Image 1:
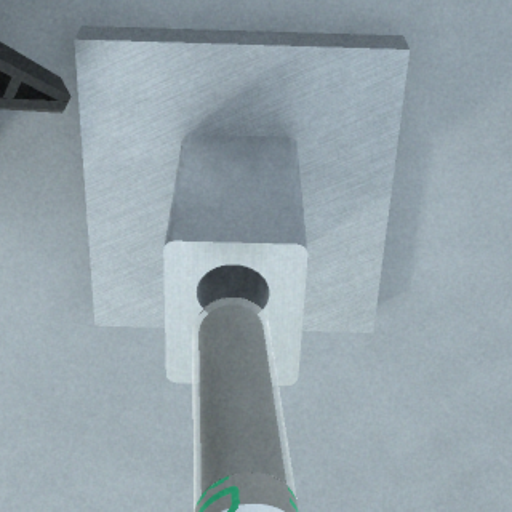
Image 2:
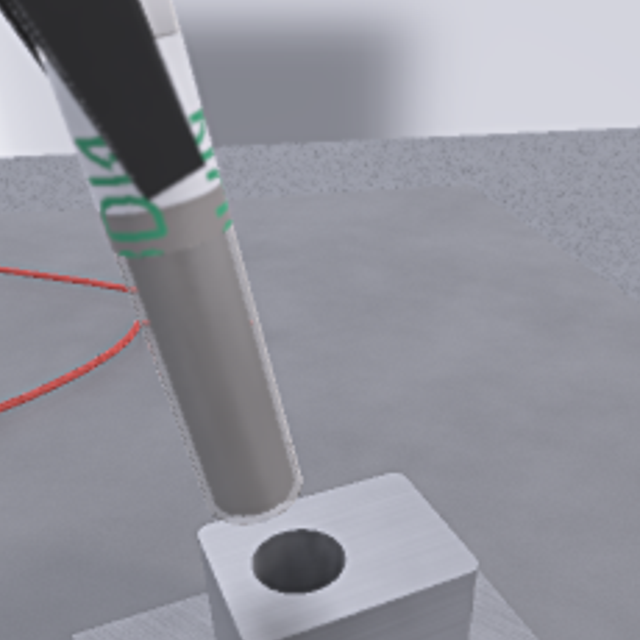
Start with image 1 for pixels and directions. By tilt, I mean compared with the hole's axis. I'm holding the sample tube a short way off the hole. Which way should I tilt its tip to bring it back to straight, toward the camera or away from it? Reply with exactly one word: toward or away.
toward
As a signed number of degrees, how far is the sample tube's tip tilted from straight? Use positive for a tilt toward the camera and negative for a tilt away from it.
-9°
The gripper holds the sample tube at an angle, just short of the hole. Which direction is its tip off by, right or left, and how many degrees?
Left, 5 degrees
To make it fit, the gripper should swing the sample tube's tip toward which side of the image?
Right
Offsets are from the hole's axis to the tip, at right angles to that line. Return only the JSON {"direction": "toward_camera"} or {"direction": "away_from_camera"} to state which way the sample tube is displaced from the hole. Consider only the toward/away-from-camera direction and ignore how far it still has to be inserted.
{"direction": "toward_camera"}
